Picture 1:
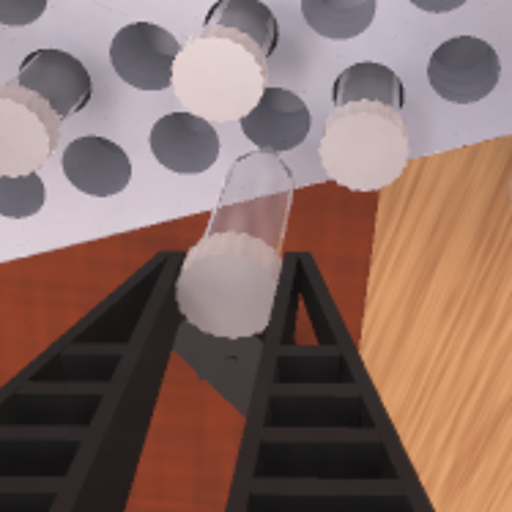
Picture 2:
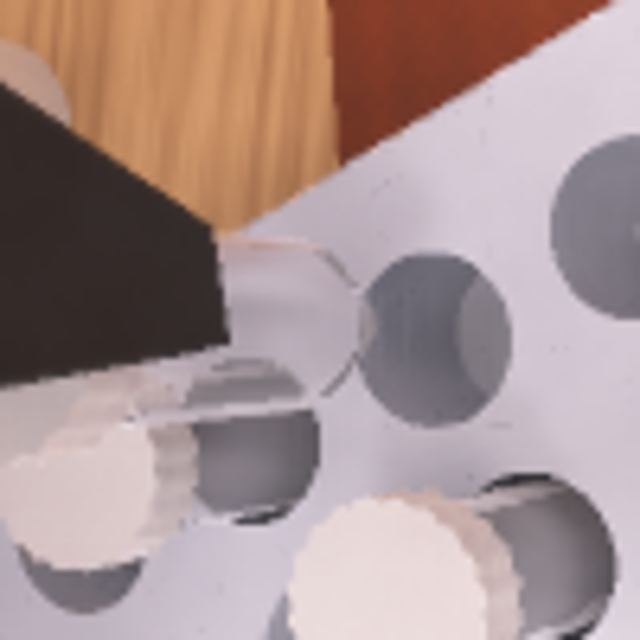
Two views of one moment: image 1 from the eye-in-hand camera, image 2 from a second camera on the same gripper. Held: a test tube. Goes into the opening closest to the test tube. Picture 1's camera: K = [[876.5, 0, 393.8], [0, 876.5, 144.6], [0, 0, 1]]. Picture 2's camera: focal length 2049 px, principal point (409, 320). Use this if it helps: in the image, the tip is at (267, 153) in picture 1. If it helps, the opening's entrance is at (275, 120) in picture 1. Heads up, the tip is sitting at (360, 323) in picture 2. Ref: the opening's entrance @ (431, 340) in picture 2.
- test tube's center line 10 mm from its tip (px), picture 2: (287, 324)
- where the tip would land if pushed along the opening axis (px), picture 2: (429, 319)
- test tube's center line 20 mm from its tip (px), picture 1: (251, 213)
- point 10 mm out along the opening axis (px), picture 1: (268, 143)
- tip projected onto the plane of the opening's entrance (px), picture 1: (275, 127)
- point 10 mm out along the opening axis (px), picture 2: (368, 344)
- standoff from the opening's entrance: 10.8 mm
